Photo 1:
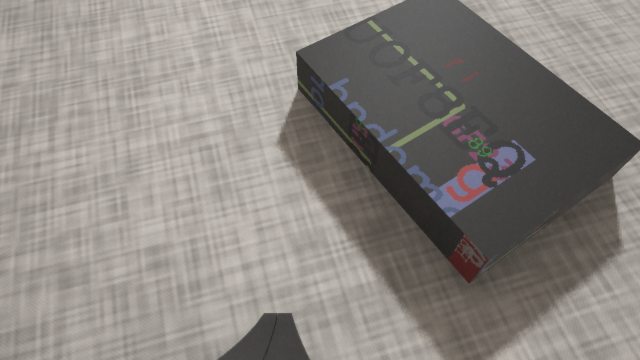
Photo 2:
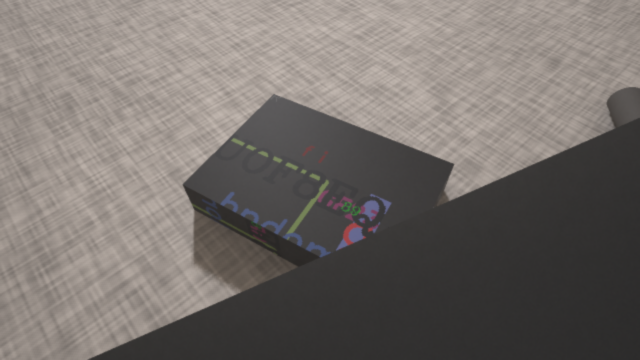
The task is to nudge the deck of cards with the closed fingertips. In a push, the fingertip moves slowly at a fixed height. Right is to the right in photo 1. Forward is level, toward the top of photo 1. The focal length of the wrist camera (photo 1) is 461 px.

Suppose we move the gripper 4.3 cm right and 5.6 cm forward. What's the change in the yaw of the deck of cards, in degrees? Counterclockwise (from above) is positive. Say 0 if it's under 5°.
0

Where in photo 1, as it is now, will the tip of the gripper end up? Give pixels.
[422, 143]

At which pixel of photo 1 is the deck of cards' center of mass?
[451, 113]

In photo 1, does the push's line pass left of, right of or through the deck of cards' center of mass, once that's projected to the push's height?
Through it
